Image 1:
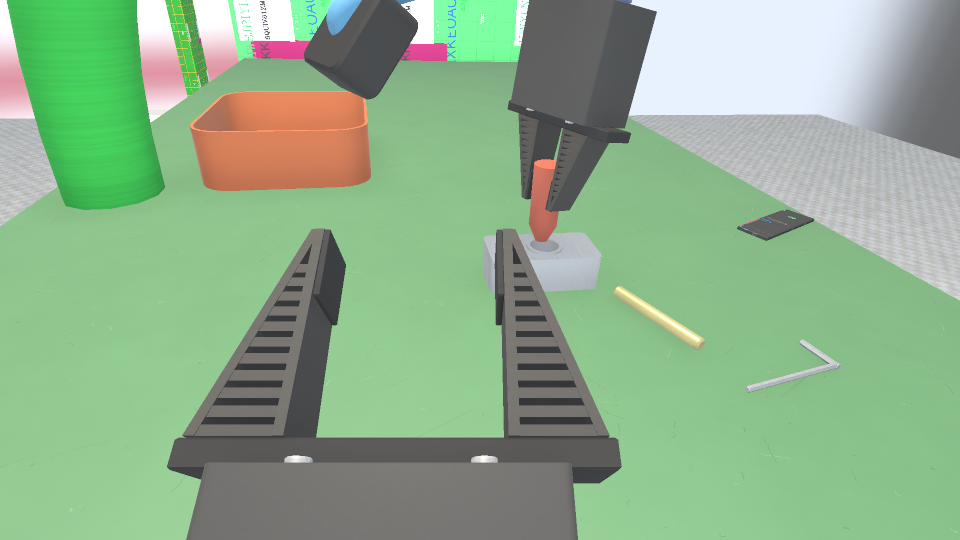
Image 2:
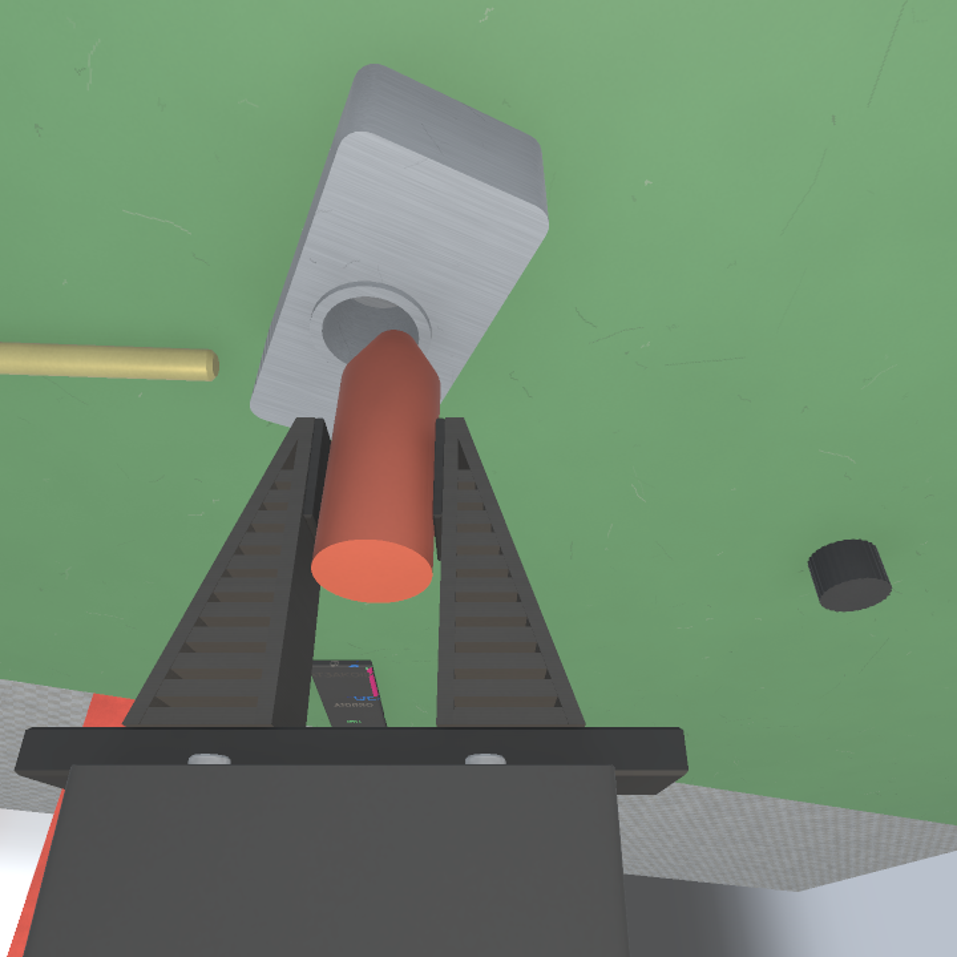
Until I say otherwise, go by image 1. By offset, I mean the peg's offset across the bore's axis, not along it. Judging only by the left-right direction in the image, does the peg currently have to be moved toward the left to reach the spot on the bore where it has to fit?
No

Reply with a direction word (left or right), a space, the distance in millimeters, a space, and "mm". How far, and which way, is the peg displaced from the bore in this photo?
left 2.7 mm

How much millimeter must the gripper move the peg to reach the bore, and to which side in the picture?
2.7 mm to the right

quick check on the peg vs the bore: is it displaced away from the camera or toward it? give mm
away from the camera, 4.1 mm
